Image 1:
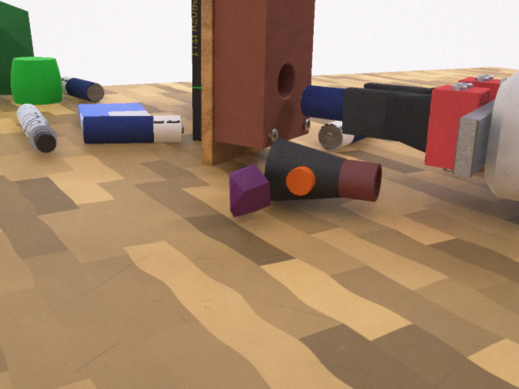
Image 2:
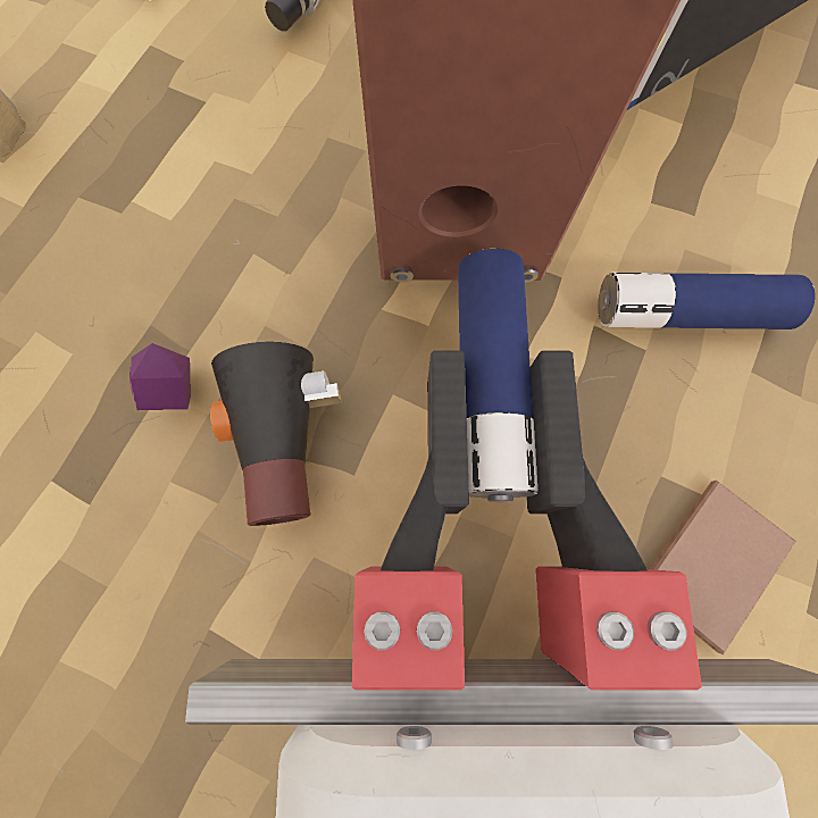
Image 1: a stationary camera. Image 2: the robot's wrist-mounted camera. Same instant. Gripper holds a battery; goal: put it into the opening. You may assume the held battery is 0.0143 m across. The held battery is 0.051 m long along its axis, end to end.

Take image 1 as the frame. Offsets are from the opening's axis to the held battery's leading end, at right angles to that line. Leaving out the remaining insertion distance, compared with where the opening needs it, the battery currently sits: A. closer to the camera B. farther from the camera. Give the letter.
B
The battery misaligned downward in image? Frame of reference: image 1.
Yes
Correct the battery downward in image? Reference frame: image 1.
No
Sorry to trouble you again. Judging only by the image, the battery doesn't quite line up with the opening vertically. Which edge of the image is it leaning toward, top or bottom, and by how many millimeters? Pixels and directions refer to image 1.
Bottom, 7.6 mm
